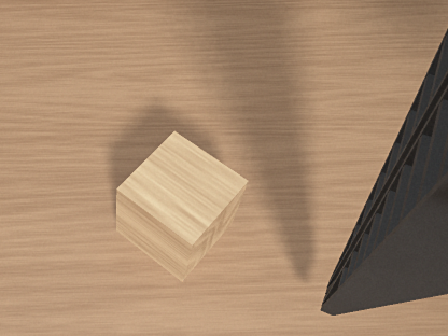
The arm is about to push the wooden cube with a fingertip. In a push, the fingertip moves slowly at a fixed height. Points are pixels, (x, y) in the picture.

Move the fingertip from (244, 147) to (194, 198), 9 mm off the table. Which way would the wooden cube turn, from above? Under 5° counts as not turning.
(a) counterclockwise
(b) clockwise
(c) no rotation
c
